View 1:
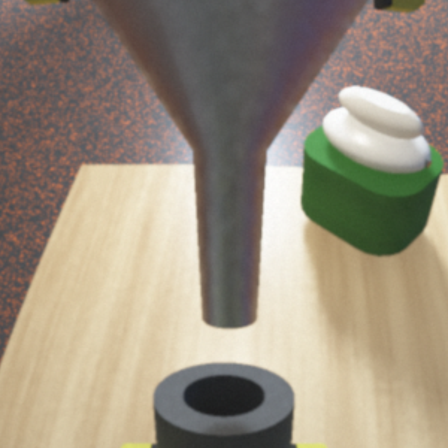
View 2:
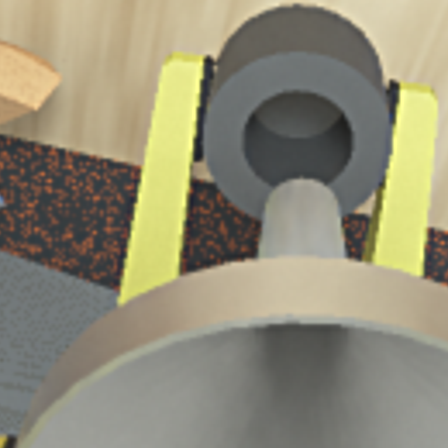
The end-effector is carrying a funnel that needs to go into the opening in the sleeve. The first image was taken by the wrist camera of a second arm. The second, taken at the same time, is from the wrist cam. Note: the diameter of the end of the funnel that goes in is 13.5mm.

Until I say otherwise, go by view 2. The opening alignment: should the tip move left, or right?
left

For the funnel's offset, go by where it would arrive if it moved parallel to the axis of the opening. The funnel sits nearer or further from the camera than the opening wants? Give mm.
Further, 3 mm.

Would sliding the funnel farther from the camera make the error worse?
Yes
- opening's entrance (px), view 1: (223, 394)
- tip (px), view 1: (229, 318)
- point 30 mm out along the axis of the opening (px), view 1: (223, 260)
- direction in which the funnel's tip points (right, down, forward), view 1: [0.00, 0.96, 0.28]
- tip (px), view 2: (301, 211)
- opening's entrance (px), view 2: (297, 142)
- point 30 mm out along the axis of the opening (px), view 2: (296, 228)
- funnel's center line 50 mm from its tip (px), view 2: (301, 410)
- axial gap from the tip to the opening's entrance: 19 mm
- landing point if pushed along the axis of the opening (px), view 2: (302, 159)
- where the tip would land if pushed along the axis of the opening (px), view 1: (229, 401)
